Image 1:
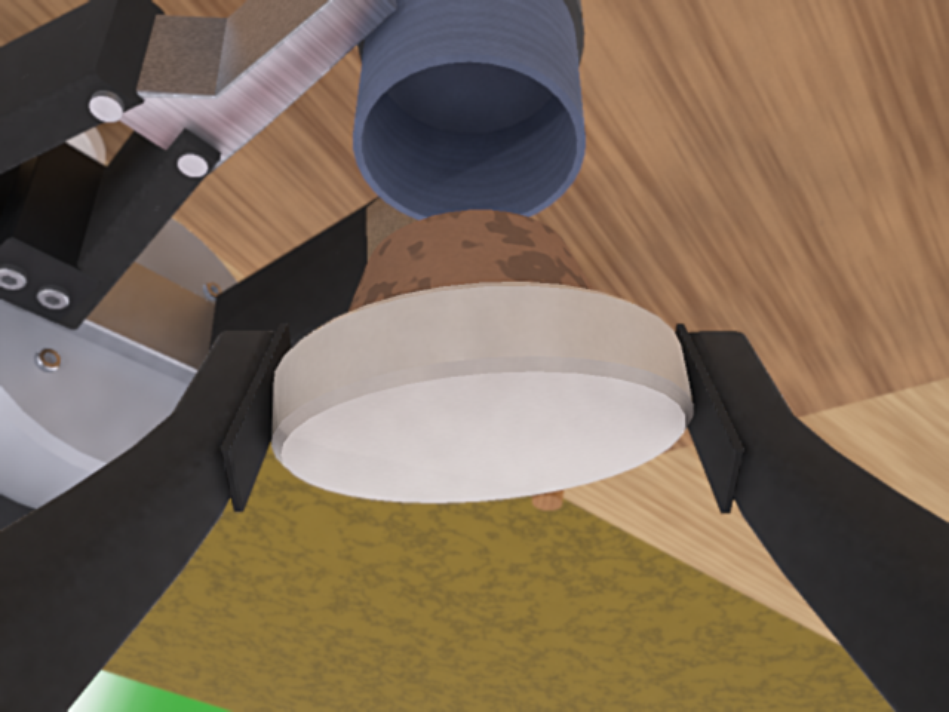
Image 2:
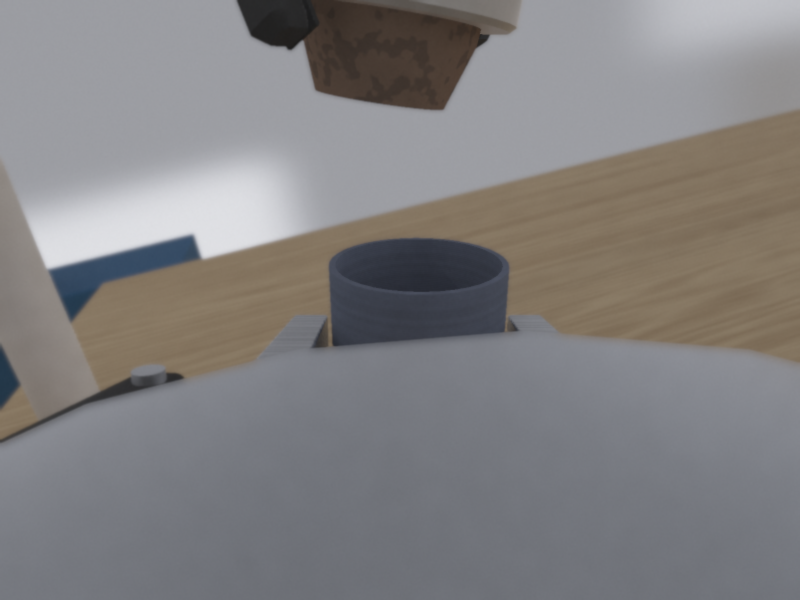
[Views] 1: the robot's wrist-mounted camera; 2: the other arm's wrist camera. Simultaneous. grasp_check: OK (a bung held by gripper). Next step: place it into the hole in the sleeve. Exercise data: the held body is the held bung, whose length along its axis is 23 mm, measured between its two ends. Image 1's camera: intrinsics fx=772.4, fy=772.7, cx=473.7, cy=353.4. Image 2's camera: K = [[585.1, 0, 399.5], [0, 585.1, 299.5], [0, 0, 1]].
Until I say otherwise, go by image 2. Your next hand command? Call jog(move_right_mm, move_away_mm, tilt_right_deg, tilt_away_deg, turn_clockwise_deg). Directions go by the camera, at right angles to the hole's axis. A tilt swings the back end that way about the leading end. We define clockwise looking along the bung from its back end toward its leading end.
jog(7.5, -6.5, -8, 1, 0)
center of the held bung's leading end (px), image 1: [468, 269]
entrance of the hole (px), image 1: [469, 152]
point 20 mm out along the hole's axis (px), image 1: [467, 254]
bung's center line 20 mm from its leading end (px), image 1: [482, 422]
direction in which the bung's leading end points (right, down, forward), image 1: [-0.08, -0.90, 0.42]
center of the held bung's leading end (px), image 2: [380, 99]
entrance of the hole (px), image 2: [418, 262]
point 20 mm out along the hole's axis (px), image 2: [419, 160]
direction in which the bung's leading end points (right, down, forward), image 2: [-0.15, 0.92, 0.38]
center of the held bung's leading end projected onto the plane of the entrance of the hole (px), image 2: [381, 252]
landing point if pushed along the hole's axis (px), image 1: [470, 101]
